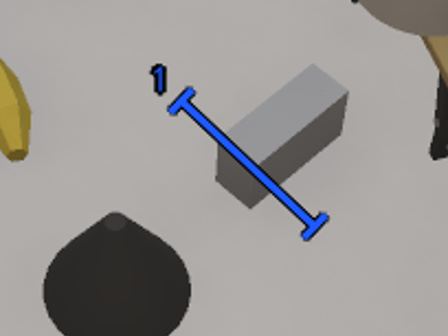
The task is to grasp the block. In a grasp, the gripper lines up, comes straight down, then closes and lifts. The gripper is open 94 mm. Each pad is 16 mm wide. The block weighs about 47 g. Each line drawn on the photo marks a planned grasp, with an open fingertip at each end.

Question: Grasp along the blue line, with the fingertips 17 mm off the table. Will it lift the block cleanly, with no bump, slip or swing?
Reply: Yes.
